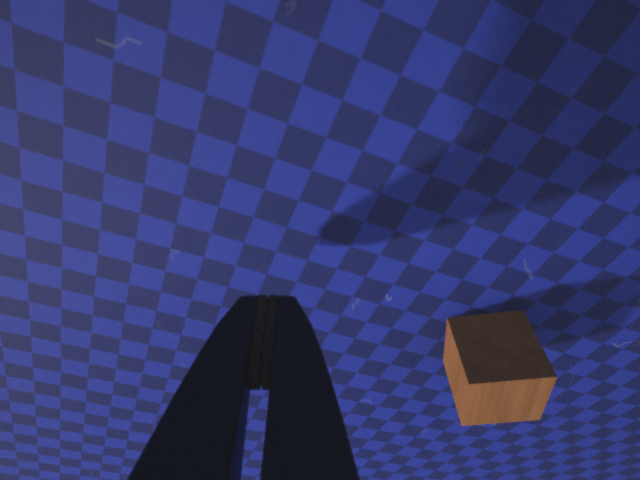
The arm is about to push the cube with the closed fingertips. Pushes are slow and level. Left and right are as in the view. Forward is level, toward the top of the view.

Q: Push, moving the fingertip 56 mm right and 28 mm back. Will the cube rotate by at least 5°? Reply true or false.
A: true

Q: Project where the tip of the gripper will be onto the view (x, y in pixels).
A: (466, 363)

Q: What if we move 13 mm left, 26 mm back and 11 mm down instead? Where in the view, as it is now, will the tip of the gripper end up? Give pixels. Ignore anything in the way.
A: (236, 333)

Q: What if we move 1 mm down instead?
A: (268, 299)
